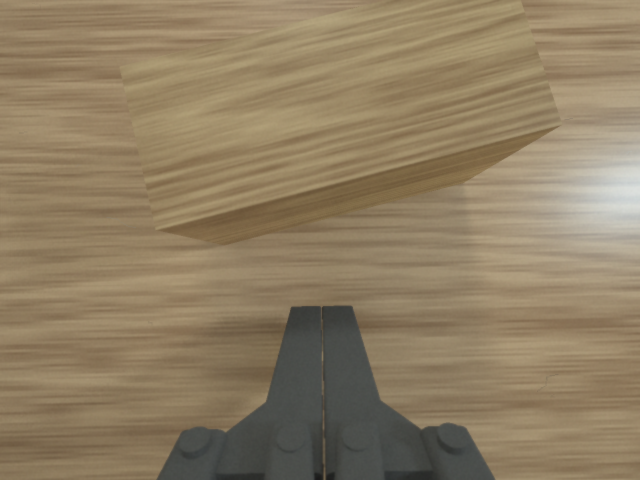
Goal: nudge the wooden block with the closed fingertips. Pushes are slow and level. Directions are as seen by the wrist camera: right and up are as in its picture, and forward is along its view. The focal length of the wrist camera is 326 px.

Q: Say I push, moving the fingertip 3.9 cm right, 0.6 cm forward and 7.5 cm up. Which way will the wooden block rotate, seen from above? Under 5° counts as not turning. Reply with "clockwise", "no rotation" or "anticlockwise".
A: anticlockwise

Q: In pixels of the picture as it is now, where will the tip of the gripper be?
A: (443, 94)

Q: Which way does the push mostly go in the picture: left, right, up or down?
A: up

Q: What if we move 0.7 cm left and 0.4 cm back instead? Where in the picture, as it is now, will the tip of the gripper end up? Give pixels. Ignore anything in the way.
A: (296, 338)

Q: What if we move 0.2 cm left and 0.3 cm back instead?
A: (315, 336)
